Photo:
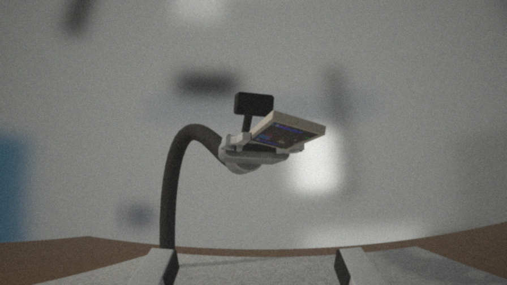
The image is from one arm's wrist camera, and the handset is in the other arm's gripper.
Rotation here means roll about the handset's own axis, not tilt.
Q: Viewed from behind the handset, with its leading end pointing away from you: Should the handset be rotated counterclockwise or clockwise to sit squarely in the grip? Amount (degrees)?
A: clockwise, 11°

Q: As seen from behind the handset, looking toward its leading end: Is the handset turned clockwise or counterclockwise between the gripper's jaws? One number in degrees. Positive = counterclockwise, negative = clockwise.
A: 11
